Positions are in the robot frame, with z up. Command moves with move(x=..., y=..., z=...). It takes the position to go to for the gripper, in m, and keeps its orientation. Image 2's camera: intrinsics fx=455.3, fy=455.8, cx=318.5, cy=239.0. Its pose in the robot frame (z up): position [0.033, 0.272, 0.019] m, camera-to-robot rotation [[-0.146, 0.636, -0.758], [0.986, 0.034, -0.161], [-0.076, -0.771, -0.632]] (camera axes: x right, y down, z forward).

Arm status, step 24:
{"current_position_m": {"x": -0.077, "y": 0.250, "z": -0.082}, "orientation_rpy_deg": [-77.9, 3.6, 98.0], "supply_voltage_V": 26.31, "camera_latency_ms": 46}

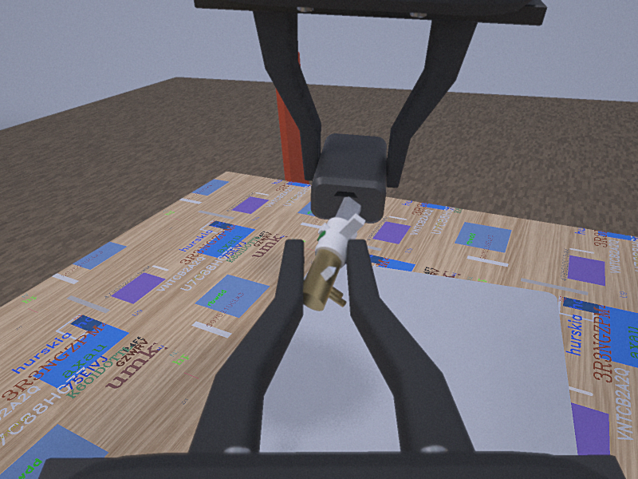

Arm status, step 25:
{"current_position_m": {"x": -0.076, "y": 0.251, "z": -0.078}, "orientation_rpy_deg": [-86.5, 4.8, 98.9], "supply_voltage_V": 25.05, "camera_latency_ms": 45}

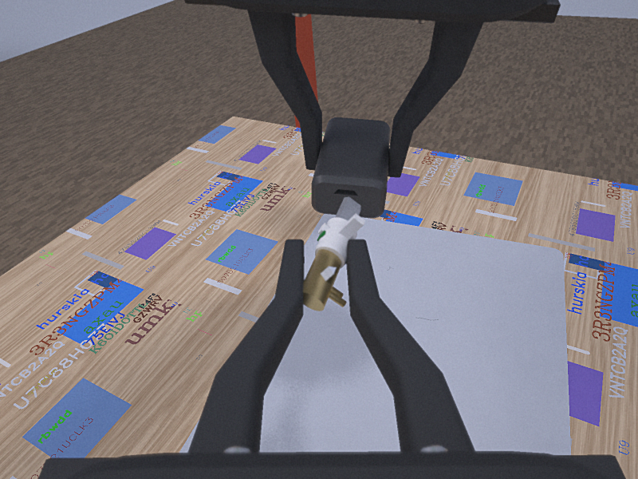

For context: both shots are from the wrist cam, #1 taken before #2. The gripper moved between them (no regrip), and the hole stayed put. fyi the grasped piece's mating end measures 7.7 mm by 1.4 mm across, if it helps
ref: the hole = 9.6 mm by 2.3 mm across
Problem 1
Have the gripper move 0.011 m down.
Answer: move(x=-0.076, y=0.251, z=-0.089)
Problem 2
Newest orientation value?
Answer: [-86.5, 4.8, 98.9]
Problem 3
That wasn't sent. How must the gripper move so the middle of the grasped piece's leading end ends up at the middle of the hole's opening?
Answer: move(x=-0.082, y=0.248, z=-0.078)
